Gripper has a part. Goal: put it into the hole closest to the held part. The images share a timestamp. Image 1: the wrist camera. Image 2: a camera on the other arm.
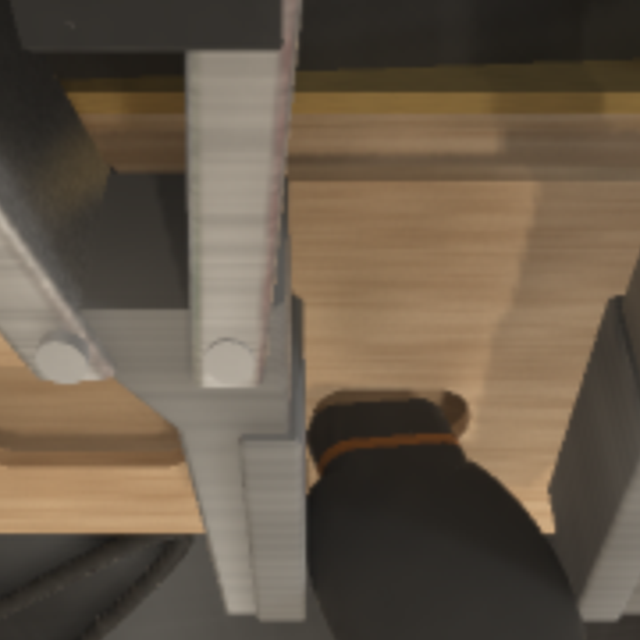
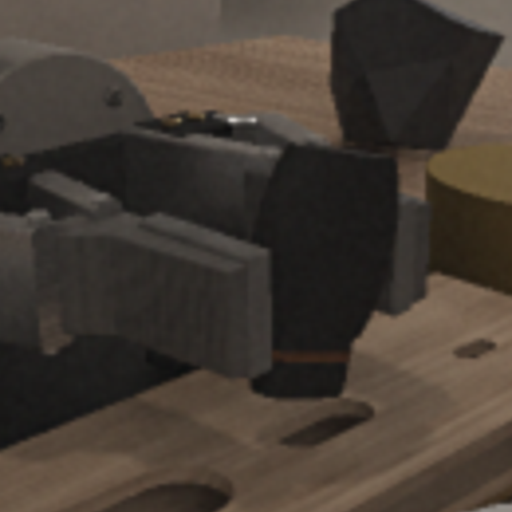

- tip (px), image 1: (373, 424)
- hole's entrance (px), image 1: (390, 420)
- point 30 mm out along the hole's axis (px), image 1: (399, 569)
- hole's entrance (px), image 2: (323, 422)
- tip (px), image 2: (296, 392)
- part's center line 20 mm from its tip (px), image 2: (315, 295)
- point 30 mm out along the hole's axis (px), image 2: (325, 282)
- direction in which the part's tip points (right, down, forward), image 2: [-0.18, 0.96, 0.23]
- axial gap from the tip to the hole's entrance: 6.2 mm
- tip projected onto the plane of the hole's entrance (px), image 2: (296, 419)
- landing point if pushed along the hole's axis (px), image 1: (372, 396)

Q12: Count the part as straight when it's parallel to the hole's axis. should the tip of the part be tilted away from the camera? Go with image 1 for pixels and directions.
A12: yes

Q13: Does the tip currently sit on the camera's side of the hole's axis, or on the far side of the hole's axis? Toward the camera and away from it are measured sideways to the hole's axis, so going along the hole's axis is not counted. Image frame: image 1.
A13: camera's side

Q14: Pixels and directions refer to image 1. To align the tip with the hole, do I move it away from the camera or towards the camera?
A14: away

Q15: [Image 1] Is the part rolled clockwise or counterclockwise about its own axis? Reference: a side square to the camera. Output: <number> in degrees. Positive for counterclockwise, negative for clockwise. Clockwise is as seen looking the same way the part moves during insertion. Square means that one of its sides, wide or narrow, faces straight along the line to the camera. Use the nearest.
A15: -30

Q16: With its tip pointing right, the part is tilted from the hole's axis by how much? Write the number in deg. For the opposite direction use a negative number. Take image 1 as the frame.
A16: -15

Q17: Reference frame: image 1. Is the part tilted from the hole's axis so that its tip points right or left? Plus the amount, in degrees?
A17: 15 degrees left

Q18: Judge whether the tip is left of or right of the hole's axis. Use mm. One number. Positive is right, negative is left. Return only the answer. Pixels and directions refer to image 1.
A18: -2.6

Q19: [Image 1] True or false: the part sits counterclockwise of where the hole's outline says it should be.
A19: False.

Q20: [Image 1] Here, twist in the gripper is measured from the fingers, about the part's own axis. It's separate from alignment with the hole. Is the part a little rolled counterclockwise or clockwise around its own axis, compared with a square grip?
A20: clockwise

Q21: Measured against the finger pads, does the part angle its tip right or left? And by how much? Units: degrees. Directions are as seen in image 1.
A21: 16 degrees left
